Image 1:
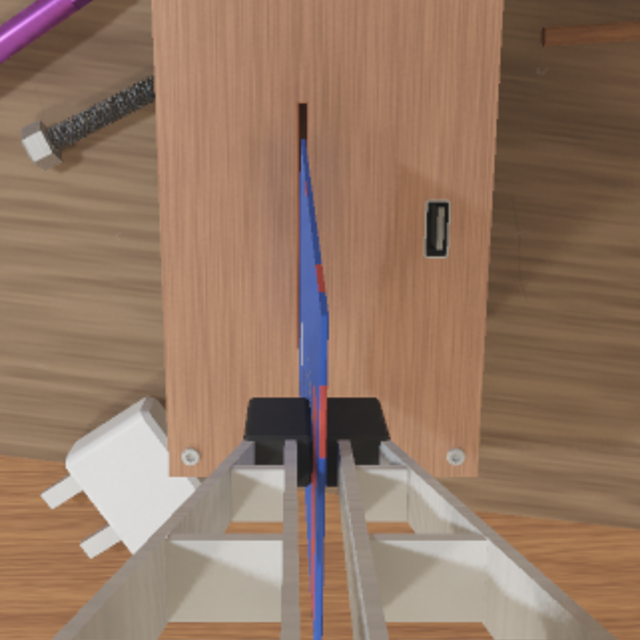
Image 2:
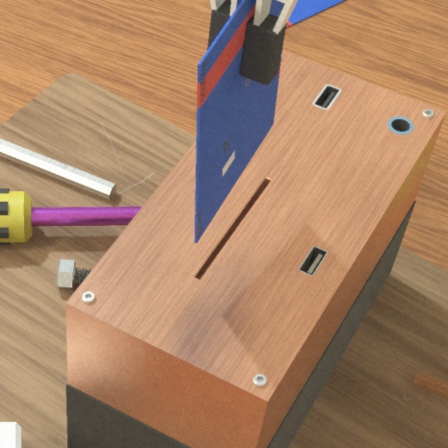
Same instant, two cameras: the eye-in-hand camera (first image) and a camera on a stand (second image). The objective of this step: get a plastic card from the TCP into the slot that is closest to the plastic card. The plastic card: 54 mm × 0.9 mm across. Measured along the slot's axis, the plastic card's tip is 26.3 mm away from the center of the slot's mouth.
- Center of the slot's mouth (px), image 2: (234, 226)
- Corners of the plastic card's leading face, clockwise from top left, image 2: (269, 126), (271, 127), (198, 240), (196, 239)
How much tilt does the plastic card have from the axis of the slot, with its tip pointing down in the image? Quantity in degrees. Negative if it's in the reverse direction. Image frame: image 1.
-10.5
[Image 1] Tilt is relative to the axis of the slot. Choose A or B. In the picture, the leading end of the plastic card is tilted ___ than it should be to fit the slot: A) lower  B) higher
B
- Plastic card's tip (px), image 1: (302, 272)
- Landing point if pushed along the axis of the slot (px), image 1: (300, 251)
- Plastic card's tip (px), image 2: (234, 182)
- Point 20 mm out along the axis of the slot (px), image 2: (240, 186)
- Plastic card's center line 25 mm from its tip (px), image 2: (238, 136)
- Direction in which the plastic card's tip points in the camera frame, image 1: [-0.02, -0.45, 0.89]
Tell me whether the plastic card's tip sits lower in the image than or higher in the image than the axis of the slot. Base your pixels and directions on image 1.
Lower
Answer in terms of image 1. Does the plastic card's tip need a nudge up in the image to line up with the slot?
Yes
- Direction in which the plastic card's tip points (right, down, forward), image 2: [0.08, 0.44, 0.89]
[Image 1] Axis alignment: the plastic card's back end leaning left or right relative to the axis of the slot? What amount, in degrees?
1.0° right
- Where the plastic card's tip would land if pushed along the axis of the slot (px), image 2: (226, 235)
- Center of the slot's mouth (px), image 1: (302, 229)
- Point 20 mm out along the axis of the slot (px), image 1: (303, 242)
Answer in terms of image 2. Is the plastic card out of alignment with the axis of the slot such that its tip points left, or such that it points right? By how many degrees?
2.6° right
